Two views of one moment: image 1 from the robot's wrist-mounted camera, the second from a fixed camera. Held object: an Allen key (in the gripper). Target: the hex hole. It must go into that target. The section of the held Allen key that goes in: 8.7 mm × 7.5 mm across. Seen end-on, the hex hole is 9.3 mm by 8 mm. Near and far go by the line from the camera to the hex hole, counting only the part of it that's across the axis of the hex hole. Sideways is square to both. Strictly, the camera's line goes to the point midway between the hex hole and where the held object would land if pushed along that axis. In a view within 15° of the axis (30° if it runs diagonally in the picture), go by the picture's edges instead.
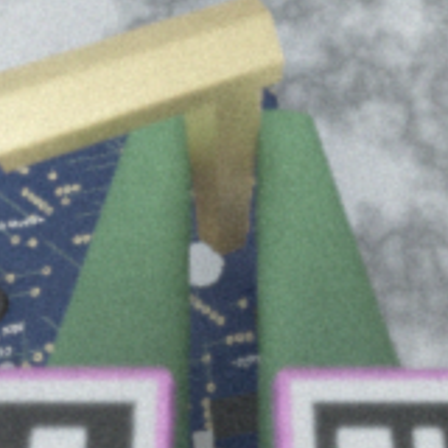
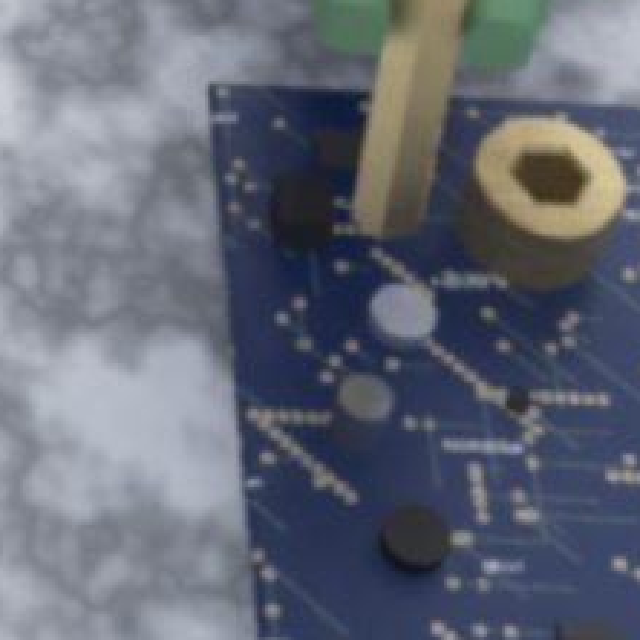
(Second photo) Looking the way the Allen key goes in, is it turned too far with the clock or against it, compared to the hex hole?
Against it
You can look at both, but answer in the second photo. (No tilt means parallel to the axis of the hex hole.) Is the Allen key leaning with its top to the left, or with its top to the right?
Top to the left
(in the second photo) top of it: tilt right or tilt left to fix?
right
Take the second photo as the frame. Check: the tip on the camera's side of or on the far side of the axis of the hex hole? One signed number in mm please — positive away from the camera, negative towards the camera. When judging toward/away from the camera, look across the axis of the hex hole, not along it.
-23.6
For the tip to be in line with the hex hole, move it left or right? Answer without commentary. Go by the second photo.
Right
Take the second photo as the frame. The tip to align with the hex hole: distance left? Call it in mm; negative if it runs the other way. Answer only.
-15.8
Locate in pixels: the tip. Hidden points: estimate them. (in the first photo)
[224, 230]
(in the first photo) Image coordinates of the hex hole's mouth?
[102, 364]
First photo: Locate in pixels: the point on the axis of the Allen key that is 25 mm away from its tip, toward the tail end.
[224, 181]
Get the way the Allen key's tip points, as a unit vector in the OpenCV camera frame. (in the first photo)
[0.00, 0.50, 0.87]
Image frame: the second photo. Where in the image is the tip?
[387, 214]
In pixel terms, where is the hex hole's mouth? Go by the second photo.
[551, 174]
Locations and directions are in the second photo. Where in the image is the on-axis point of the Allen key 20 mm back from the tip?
[408, 106]
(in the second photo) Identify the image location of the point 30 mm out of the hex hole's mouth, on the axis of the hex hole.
[618, 17]
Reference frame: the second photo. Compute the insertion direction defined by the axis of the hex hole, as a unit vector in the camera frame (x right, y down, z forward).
[-0.05, 0.66, 0.75]
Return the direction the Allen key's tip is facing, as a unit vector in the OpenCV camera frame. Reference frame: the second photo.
[0.04, 0.67, 0.74]
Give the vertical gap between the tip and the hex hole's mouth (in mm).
10.2
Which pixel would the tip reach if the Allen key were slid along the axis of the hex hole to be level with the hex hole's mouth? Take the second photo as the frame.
[369, 265]
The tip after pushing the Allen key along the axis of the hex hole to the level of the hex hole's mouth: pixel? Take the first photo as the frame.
[229, 245]
